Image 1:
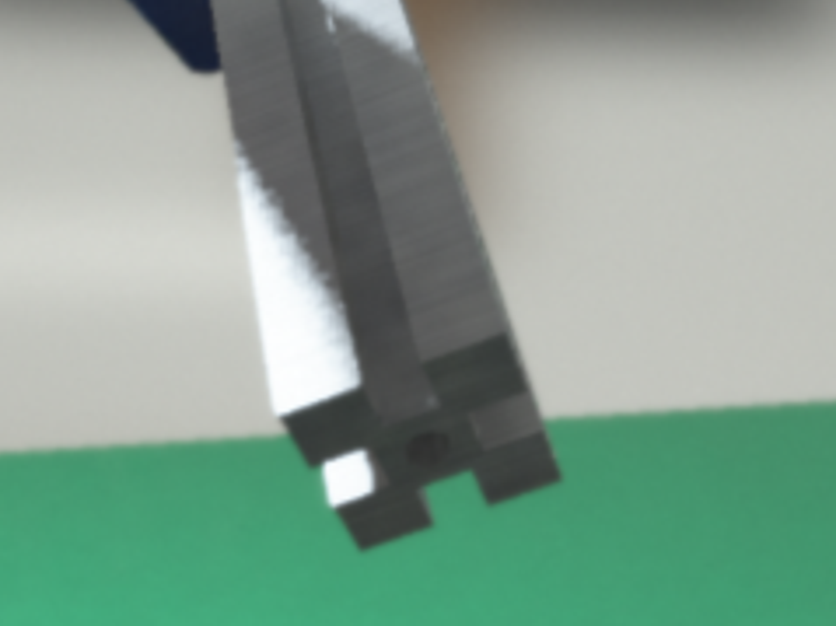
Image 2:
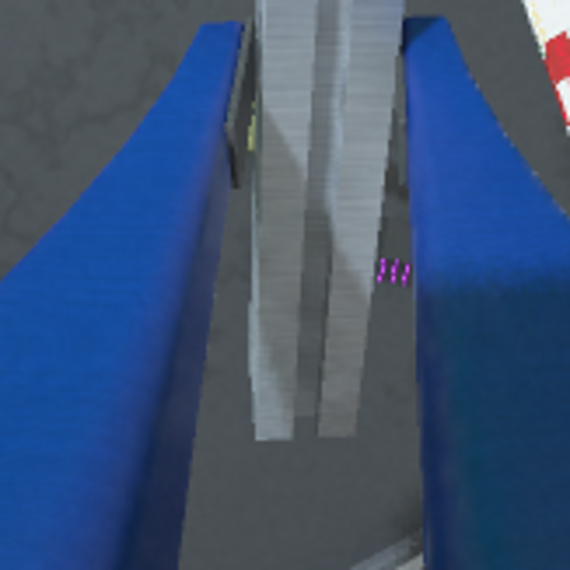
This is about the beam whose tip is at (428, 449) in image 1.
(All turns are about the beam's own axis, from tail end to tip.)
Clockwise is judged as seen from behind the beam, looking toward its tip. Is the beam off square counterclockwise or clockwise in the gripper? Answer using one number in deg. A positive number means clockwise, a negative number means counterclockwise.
-7.0
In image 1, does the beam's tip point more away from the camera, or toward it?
Toward
